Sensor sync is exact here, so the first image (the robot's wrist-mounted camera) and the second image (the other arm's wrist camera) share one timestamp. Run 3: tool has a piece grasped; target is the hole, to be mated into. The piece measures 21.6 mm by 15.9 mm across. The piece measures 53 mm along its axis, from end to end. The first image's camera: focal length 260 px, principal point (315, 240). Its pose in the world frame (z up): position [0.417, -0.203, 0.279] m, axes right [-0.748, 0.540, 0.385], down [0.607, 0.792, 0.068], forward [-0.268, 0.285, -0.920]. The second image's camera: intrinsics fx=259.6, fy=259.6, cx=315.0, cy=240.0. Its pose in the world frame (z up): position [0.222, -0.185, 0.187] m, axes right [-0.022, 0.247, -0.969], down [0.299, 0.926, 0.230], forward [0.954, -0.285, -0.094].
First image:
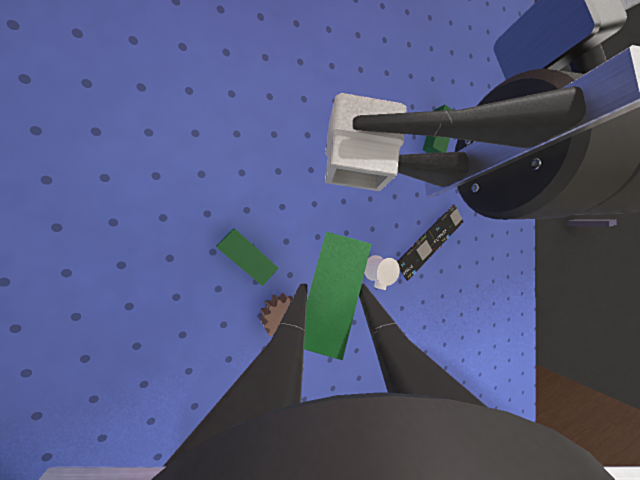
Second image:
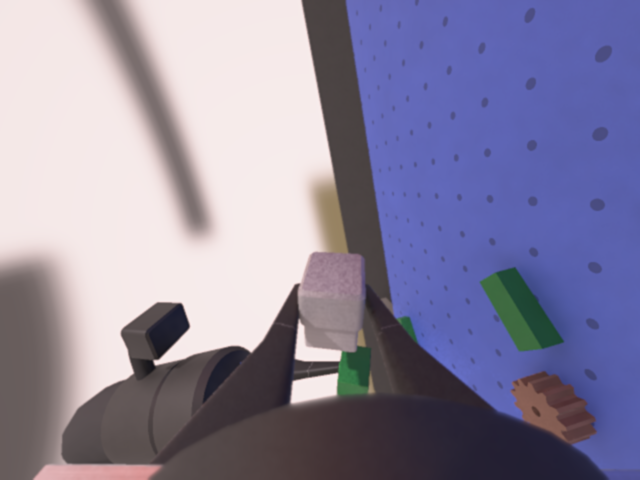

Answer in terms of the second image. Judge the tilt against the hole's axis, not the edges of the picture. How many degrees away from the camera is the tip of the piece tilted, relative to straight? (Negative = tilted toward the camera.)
-8.2°
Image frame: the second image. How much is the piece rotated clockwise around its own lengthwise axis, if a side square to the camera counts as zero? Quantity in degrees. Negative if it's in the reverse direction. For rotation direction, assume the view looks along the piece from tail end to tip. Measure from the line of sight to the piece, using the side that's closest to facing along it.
-0.2
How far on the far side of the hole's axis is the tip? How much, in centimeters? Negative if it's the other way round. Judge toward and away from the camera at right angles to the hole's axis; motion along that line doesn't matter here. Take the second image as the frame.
-0.03
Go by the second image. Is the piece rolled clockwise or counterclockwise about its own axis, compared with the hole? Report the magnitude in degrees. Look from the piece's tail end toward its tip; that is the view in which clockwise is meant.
Counterclockwise, 4.5 degrees
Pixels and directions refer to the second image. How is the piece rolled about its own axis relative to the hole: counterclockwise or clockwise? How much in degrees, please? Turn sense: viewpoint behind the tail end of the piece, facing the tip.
Counterclockwise, 4.5 degrees
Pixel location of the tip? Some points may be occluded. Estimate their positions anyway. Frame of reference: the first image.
(346, 239)
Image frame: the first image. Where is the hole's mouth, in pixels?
(357, 179)
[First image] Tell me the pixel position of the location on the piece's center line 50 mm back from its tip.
(319, 343)
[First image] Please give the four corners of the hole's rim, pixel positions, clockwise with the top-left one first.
(336, 168), (388, 176), (376, 188), (331, 182)
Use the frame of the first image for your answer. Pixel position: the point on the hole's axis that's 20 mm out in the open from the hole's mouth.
(353, 222)
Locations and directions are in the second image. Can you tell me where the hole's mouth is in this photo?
(332, 325)
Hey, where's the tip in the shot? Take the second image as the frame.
(354, 363)
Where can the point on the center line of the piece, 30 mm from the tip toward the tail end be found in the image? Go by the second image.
(352, 389)
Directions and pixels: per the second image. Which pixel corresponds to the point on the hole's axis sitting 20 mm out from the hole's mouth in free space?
(332, 352)
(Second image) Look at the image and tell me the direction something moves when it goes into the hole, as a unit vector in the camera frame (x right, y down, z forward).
[-0.02, -0.87, -0.49]
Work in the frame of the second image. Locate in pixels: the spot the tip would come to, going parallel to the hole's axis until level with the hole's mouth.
(358, 327)
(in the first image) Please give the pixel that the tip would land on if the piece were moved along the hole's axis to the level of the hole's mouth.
(352, 187)
